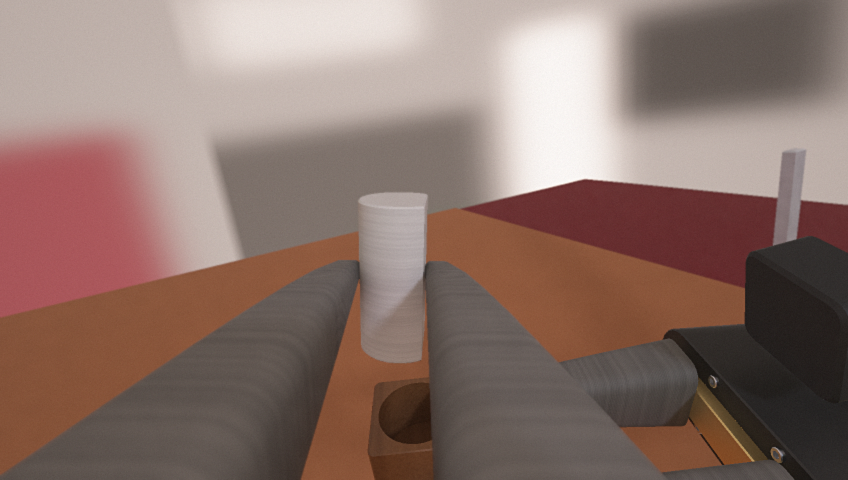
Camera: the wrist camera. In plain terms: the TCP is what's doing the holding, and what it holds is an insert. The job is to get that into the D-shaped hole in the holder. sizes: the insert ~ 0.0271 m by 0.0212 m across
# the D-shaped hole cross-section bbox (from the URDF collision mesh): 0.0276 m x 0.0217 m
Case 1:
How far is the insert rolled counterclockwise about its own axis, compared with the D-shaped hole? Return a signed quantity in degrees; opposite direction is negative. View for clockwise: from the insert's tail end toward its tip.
-4
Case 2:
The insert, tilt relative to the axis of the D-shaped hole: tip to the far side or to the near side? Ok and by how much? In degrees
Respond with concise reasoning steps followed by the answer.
If it were straight, the insert would be seen about 52° from end-on
It's seen about 61° from end-on
Its tail end leans 61 - 52 = 9° to the far side, so its tip points to the near side
Answer: 9 degrees to the near side
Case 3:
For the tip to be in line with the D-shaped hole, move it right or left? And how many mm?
1.4 mm right
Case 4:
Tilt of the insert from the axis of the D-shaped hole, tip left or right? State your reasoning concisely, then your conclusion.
Tip at (400, 343)
50 mm back along its center line: (401, 199)
If it were straight, that would be at (376, 208)
The difference has a component of 26.7 px right
At about 3.3 px/mm, that's 26.7 / 3.3 = 8.1 mm
Its tail end leans asin(8.1 / 50) = 9° that way, so its tip points left
Answer: Left
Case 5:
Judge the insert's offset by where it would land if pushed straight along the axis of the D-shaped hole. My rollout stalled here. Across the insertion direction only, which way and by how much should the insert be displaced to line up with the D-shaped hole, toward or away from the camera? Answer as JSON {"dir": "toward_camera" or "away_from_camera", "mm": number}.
{"dir": "toward_camera", "mm": 6.2}
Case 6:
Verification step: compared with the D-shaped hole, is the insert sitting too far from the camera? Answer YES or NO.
YES
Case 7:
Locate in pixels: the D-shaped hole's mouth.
(416, 410)
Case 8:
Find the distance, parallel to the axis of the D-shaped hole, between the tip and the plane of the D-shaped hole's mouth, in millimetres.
26.1 mm
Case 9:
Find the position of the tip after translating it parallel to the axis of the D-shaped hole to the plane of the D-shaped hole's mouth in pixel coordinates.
(410, 398)
